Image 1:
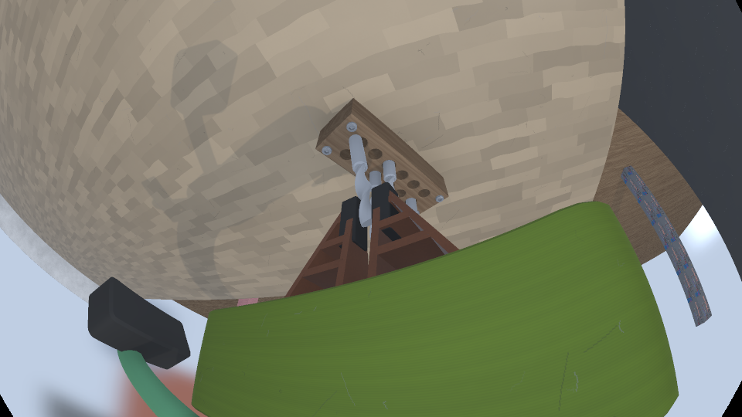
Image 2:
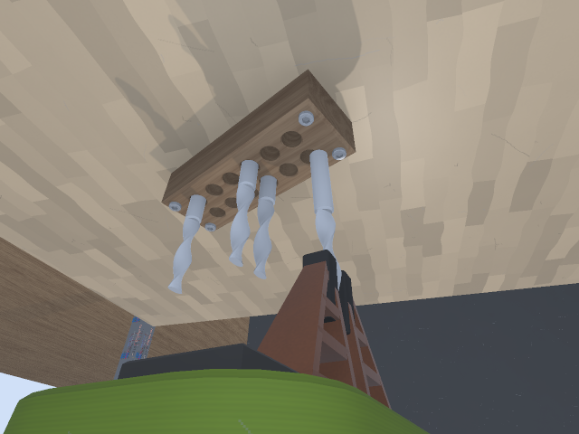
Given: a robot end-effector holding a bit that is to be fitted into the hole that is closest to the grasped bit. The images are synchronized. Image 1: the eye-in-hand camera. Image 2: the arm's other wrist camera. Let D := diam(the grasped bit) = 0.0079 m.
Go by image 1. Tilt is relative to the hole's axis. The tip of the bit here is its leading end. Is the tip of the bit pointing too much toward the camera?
No
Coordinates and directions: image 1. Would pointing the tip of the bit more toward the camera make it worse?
No
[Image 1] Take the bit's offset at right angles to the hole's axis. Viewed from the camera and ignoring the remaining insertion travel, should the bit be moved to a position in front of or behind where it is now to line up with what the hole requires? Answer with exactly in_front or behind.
behind
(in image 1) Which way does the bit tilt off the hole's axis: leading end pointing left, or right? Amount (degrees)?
7° left
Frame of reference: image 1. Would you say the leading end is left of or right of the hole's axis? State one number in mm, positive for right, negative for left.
-3
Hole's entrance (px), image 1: (360, 143)
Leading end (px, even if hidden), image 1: (355, 139)
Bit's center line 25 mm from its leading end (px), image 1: (359, 162)
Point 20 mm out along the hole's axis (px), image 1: (359, 163)
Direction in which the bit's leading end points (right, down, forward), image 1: [-0.12, -0.67, 0.74]
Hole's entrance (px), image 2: (309, 157)
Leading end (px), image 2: (318, 154)
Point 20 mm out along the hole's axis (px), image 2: (310, 190)
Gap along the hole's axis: 1 mm
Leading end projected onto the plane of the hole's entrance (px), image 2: (318, 153)
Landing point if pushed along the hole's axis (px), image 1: (355, 138)
